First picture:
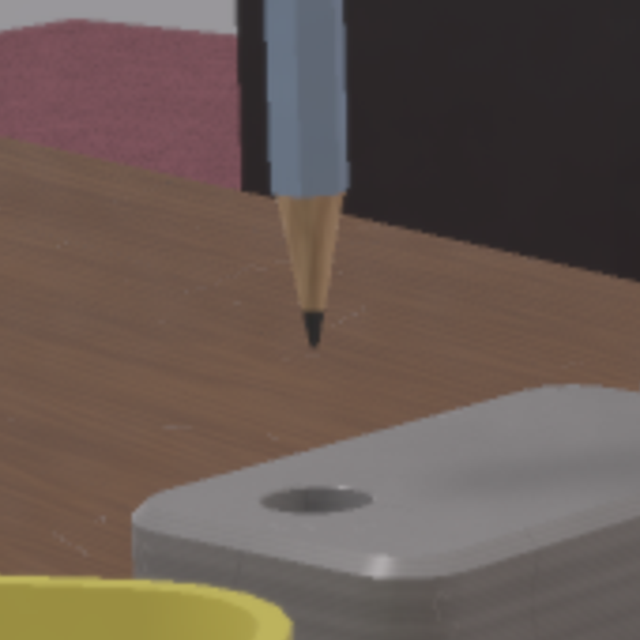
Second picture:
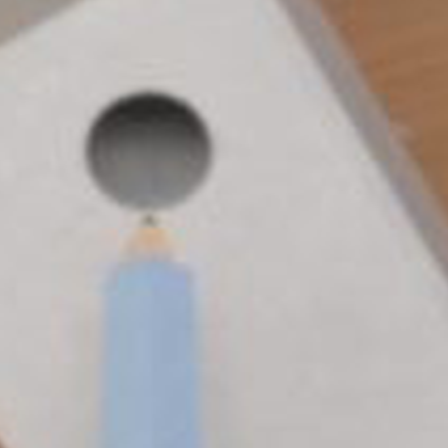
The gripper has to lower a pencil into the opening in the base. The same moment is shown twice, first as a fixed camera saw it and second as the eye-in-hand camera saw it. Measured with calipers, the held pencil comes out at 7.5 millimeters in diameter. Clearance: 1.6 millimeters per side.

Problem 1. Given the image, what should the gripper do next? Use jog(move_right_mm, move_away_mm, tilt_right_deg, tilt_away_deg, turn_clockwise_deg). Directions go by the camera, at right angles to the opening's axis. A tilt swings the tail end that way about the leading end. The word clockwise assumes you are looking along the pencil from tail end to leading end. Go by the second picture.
jog(0.0, -0.2, 0, 0, 0)
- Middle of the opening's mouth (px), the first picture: (316, 499)
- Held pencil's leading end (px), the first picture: (314, 347)
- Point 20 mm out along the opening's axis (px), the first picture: (310, 292)
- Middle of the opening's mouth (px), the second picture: (149, 152)
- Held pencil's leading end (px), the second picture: (149, 219)
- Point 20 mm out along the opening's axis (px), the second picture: (149, 242)
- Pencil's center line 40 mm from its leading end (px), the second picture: (150, 442)
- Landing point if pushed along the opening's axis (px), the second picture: (149, 154)
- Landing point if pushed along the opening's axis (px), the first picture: (318, 498)
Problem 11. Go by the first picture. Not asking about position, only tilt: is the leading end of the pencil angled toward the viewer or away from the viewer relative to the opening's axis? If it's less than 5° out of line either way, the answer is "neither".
neither
